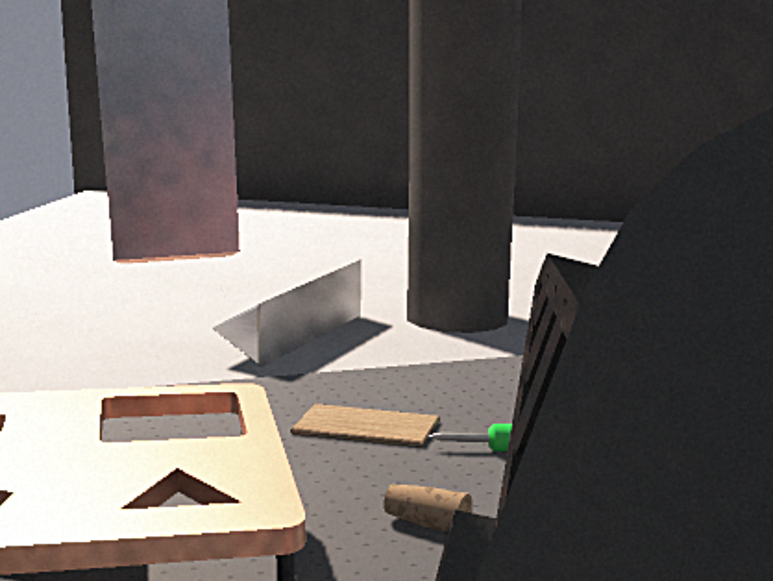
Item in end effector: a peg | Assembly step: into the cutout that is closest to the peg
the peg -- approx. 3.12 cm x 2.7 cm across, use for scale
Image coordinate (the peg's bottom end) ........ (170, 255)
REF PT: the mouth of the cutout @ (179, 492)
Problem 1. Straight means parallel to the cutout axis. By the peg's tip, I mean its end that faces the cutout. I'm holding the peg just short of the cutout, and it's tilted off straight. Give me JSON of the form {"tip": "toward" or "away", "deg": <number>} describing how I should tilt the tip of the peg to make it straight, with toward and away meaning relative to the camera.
{"tip": "away", "deg": 2}
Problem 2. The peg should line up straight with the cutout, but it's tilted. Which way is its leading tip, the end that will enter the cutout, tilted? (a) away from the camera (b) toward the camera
b
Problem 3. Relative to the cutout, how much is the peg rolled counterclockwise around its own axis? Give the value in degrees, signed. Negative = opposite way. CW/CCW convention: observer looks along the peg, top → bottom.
10
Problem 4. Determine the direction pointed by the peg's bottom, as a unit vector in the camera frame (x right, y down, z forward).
[0.00, 0.95, 0.33]
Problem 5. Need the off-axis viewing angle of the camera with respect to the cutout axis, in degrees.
67°
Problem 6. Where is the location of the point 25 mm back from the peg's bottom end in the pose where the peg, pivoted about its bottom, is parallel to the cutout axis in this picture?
(165, 153)
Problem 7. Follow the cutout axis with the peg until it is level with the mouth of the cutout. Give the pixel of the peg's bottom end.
(180, 492)
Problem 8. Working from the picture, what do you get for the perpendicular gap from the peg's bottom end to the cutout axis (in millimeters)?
0.3 mm
